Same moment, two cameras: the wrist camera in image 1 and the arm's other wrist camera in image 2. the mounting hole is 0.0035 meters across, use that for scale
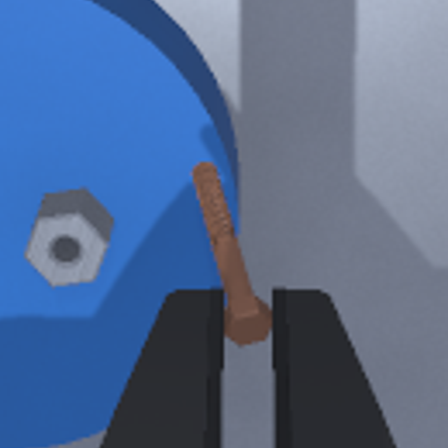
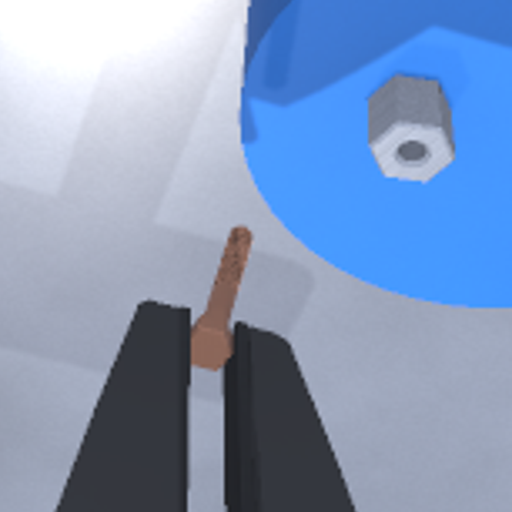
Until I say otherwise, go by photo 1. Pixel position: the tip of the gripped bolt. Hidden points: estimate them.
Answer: [204, 170]
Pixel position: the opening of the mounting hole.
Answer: [65, 251]
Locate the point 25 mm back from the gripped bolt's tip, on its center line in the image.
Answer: [247, 321]
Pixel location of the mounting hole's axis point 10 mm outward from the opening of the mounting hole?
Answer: [56, 285]
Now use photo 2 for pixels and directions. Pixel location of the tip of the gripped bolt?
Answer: [241, 236]
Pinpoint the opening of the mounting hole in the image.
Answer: [412, 154]
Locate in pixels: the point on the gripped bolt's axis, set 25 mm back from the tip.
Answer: [208, 343]
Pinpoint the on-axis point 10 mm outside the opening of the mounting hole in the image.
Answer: [416, 215]
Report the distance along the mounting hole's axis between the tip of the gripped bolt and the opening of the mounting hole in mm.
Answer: 7.4 mm
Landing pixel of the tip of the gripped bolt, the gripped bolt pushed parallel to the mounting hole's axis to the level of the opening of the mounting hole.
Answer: [244, 191]
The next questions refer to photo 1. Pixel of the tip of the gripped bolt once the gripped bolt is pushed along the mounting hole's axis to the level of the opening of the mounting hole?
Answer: [205, 148]
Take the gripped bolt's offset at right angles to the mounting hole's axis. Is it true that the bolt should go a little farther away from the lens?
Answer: Yes
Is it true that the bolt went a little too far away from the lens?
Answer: No
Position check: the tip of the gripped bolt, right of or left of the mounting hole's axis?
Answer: Right
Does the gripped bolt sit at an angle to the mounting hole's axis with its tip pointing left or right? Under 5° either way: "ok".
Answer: Left
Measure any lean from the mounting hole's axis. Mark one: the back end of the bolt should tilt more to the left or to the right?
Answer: left
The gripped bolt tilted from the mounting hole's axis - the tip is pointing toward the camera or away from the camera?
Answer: Toward
